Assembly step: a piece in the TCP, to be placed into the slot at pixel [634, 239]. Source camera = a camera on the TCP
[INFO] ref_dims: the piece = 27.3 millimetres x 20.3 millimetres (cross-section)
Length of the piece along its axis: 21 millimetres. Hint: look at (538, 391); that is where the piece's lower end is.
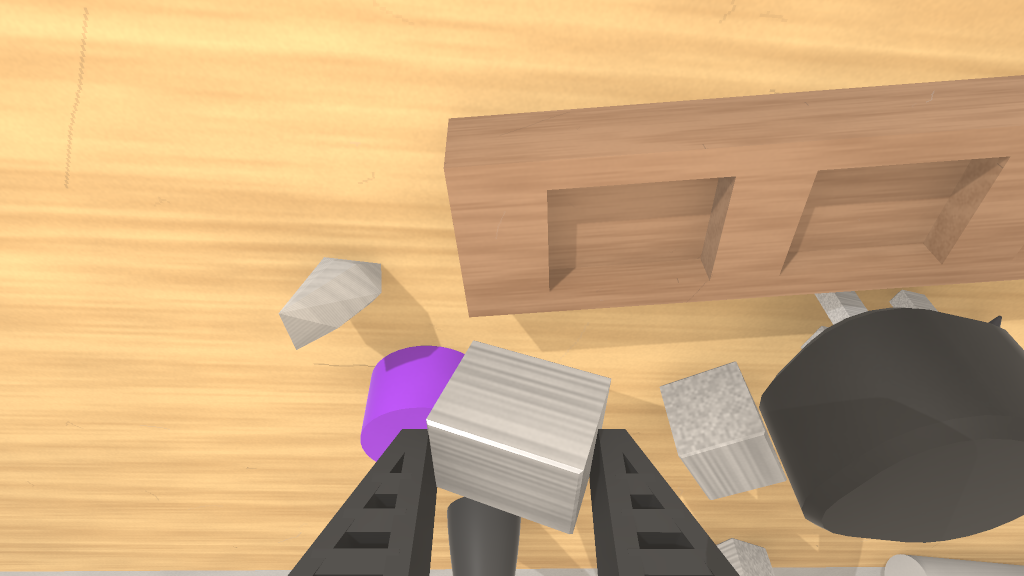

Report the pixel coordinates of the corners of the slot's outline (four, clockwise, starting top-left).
(546, 190), (736, 176), (709, 280), (549, 292)
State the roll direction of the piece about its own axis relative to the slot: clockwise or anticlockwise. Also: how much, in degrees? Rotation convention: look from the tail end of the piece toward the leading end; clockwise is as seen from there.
clockwise, 4 degrees
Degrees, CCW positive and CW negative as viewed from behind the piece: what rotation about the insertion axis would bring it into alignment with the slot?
4°
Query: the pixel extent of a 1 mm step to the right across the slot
6.1
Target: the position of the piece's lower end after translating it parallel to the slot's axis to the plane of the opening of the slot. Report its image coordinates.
(536, 368)
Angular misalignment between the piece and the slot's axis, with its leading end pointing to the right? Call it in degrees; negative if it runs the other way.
21
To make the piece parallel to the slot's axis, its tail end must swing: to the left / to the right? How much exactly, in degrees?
right, 21 degrees
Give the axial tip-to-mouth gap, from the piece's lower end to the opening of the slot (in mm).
5.8 mm
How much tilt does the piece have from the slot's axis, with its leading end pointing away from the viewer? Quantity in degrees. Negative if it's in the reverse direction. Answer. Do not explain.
9
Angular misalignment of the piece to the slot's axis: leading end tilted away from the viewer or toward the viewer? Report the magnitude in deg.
away, 9 degrees
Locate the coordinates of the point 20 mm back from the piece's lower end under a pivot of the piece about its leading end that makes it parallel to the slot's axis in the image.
(546, 486)
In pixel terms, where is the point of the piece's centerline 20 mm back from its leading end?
(502, 475)
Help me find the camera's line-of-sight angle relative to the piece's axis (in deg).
52 degrees
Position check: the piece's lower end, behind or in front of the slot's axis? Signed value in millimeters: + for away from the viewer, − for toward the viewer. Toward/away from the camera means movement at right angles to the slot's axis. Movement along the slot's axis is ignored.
30.3
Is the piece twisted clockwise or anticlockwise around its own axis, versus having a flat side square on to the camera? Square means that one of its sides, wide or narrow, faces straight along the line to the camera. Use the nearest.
anticlockwise
